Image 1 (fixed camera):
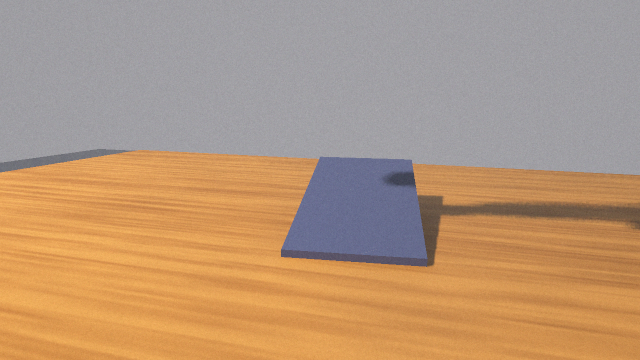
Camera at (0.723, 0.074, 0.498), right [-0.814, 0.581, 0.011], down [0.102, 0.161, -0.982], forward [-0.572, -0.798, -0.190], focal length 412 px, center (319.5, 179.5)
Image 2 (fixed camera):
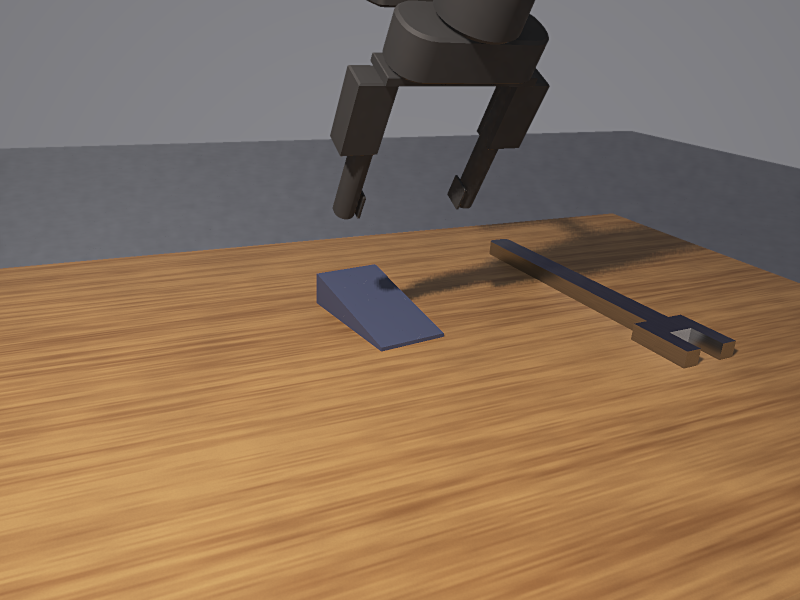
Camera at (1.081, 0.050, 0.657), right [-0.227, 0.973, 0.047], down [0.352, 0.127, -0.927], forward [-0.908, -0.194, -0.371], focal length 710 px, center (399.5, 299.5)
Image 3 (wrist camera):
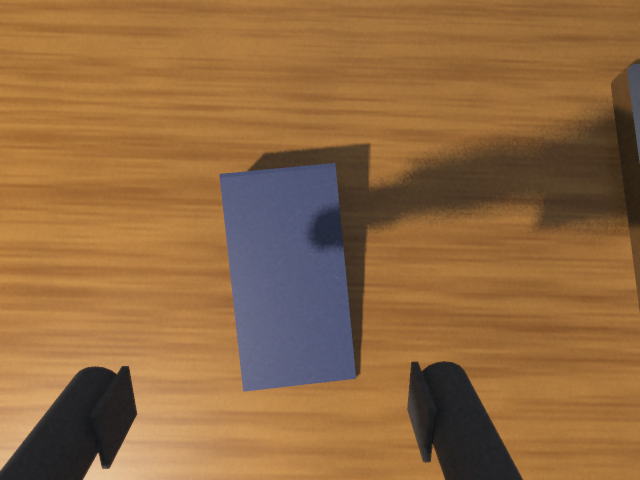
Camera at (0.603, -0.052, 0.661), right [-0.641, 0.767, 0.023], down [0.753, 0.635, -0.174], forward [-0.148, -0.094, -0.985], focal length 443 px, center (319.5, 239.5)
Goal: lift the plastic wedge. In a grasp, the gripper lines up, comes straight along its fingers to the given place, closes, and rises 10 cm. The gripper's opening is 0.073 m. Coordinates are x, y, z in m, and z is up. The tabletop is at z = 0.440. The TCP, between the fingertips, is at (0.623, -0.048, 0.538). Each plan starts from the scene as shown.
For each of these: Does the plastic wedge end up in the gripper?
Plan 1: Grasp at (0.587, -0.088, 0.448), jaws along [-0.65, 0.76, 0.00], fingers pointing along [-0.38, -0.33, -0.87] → Yes.
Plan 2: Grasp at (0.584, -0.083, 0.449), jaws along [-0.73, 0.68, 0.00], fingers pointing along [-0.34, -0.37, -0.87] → Yes.
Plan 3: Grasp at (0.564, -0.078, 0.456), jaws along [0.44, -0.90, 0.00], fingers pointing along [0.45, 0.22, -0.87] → No.
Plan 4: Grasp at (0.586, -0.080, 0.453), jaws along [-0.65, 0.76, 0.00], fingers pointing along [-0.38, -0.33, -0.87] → Yes.
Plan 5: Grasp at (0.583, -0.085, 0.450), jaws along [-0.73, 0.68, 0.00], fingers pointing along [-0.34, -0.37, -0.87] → Yes.
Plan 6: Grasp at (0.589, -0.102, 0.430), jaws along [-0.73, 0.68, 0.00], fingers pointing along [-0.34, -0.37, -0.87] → No.
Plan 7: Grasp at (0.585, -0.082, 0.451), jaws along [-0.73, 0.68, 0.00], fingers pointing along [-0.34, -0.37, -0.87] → Yes.
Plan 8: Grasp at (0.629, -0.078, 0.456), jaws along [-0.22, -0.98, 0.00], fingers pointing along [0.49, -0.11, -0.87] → No.
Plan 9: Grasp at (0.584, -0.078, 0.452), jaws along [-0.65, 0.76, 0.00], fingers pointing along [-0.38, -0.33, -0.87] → Yes.
